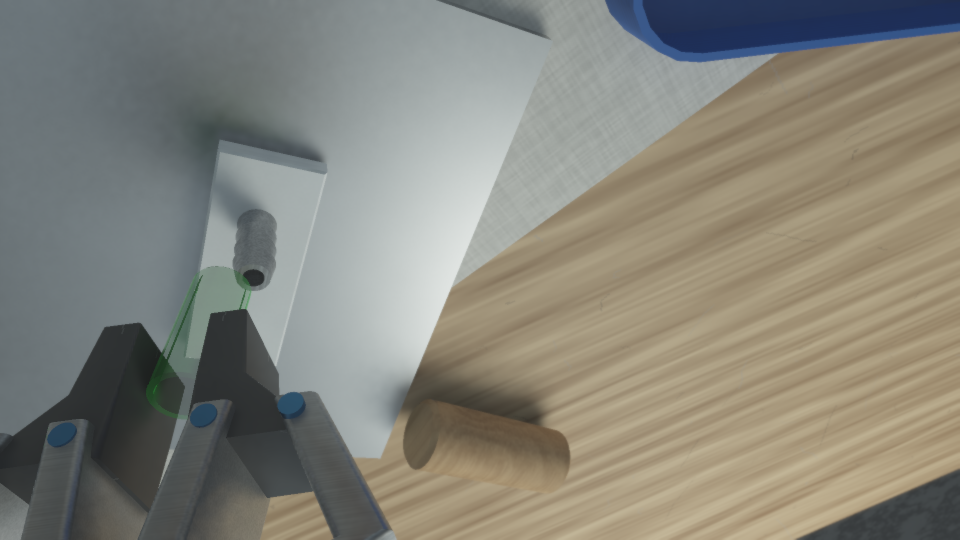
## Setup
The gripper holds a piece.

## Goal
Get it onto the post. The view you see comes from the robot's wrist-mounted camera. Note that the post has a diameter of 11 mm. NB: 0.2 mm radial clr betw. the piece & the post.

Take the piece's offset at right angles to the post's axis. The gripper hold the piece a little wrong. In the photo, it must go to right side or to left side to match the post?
Right side
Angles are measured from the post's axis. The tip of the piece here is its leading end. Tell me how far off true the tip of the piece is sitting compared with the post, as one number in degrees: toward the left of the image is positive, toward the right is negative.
-7°
